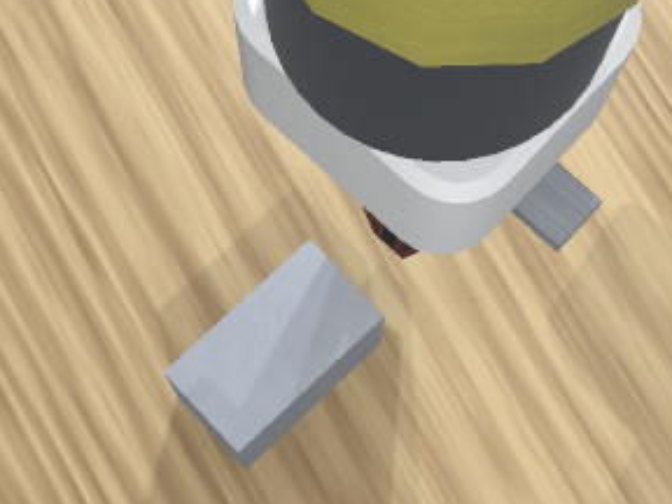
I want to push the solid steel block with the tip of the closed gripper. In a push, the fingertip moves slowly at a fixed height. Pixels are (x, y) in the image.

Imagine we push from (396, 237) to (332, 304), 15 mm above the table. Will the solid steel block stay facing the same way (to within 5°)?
Yes
